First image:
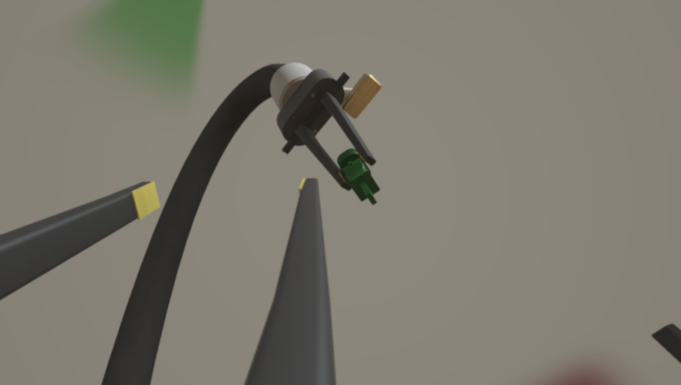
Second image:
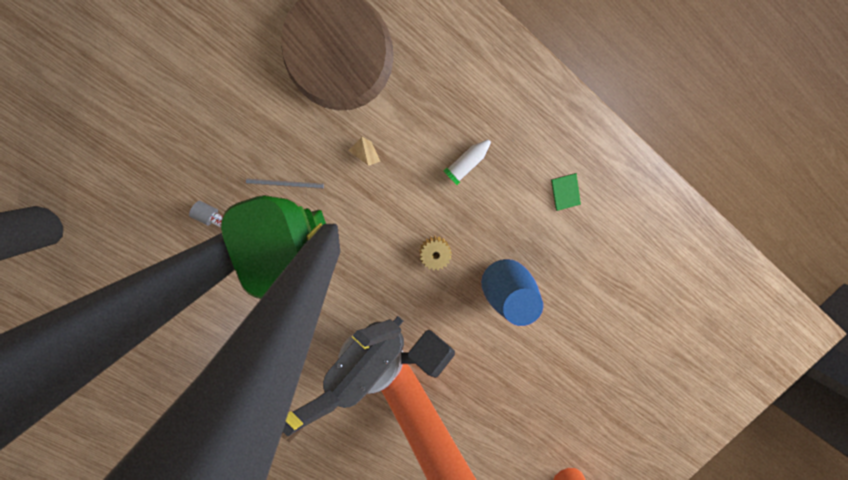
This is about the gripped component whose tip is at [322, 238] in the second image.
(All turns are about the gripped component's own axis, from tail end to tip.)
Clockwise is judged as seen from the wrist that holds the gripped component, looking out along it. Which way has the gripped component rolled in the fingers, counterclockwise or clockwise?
counterclockwise
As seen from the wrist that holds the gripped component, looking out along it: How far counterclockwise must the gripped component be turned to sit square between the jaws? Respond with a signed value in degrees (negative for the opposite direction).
-16.7
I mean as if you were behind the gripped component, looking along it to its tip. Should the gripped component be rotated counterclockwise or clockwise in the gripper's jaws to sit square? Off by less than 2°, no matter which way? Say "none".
clockwise
